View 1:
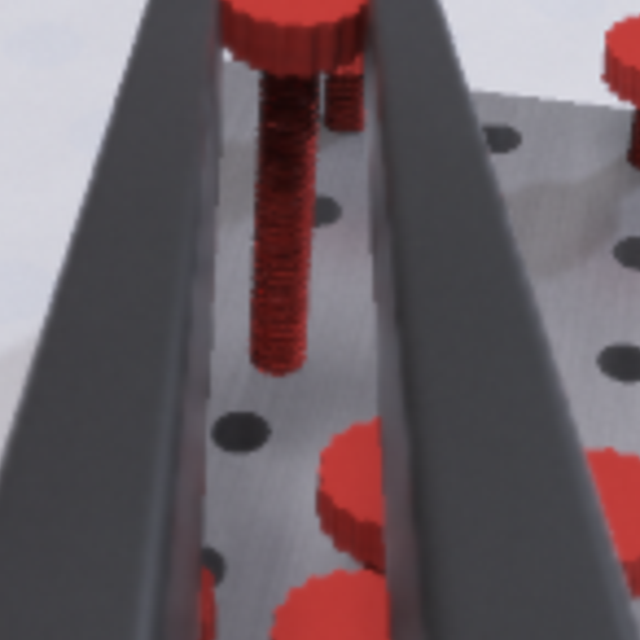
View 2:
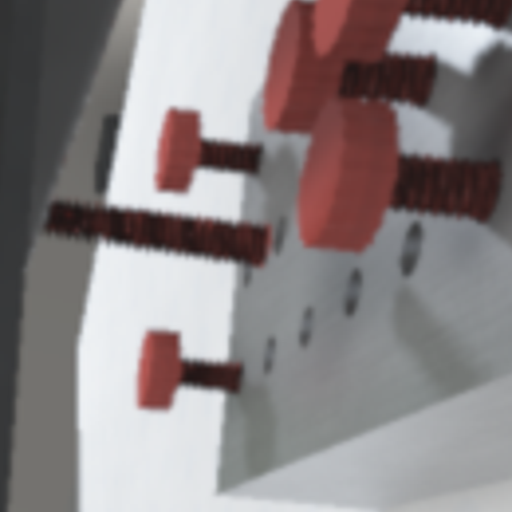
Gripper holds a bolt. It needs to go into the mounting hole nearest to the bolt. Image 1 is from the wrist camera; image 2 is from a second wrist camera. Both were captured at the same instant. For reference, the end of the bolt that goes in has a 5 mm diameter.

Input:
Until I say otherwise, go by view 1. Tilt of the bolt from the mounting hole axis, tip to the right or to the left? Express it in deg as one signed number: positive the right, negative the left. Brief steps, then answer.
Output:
Tip at (276, 359)
30 mm back along its center line: (291, 64)
If it were straight, that would be at (275, 66)
The difference has a component of 15.8 px to the right
At about 12.79 px/mm, that's 15.8 / 12.79 = 1.2 mm
Its rear end leans asin(1.2 / 30) = 2° that way, so its tip points to the left
=> -2

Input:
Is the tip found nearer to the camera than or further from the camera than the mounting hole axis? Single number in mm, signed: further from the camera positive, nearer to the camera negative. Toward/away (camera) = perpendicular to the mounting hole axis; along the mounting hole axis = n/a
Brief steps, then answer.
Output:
View 1: tip at (276, 359), mounting hole at (240, 432)
View 2: tip at (266, 246), mounting hole at (352, 292)
Let g be the gap along the axis, d the offset away from view 1's camera, and s the offset to the right in view 1
s ≈ 3.2 mm
In view 1 it looks 6.0 mm out along the axis: 0.73 g + 0.69 d - 0.01 s = 6.0
In view 2 it looks 9.8 mm out along the axis: 0.95 g + 0.26 d + 0.15 s = 9.8
Solving: g = 10.4 mm, d = -2.3 mm
=> -2.3
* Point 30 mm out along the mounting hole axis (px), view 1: (235, 158)
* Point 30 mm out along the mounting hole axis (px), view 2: (82, 265)
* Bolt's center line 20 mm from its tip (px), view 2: (84, 221)
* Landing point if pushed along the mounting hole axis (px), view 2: (360, 256)
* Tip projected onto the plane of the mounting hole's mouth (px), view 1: (277, 448)

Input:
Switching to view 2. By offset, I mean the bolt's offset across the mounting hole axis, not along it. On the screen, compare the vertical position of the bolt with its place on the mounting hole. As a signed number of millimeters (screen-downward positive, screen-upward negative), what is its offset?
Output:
-3.9 mm

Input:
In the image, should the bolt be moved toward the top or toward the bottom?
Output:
Bottom
